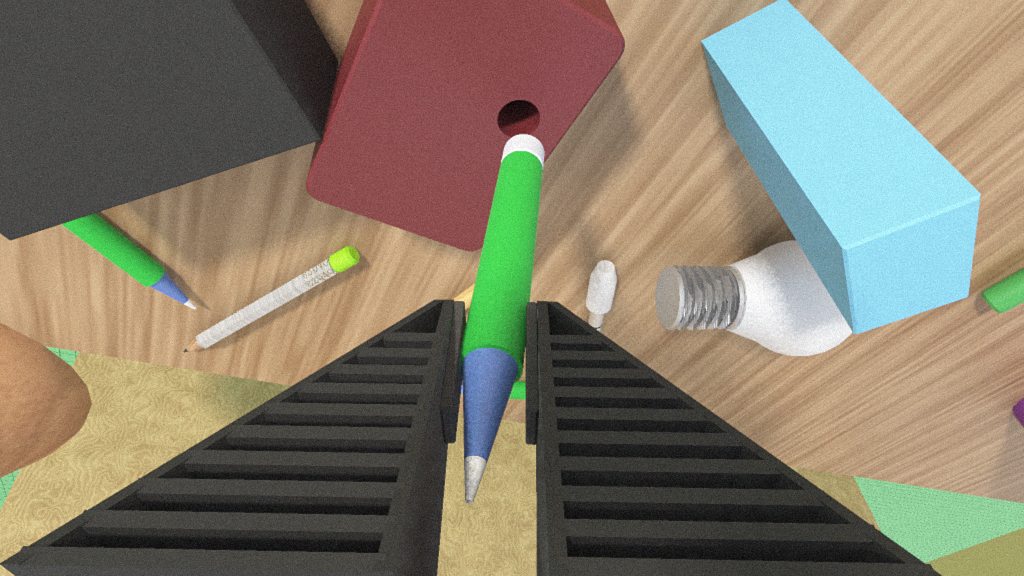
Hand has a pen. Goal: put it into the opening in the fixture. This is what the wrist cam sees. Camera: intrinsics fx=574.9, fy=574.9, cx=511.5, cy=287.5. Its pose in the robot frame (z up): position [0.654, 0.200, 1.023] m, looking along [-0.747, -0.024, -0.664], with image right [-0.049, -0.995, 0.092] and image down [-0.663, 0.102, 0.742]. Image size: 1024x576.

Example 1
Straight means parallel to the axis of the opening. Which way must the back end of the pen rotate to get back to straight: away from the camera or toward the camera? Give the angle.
Away from the camera, 10°
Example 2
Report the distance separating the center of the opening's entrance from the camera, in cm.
14.8 cm
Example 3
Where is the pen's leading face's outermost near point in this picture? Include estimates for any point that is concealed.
x=522, y=136
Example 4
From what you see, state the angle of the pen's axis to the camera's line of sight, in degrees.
27 degrees
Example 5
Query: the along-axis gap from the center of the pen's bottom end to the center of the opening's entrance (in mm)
13 mm
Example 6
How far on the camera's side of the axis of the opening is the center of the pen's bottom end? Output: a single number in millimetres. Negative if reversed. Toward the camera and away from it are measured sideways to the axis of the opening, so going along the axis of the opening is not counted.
0
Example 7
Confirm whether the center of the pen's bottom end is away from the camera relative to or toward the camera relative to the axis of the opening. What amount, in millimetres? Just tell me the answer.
0 mm
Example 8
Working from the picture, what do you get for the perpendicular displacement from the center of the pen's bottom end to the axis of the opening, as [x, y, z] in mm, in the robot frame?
[0.4, 0.0, 0.0]
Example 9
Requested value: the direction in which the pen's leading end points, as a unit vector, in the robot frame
[-0.14, -0.17, -0.97]
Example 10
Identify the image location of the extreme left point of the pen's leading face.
x=508, y=153
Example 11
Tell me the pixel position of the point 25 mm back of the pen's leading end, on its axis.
x=515, y=209
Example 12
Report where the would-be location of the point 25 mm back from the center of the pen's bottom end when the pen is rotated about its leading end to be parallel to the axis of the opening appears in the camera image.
x=537, y=223
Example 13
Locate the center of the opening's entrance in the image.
x=518, y=119
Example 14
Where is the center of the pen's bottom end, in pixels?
x=524, y=151
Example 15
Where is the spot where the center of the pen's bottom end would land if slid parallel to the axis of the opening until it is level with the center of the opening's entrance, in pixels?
x=518, y=120
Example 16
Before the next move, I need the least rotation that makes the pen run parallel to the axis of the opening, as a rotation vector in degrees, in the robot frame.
[10, -8, 0]
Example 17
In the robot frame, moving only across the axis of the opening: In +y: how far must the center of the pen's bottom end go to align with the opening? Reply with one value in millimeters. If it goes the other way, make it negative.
0
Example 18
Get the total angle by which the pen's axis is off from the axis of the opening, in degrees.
13 degrees
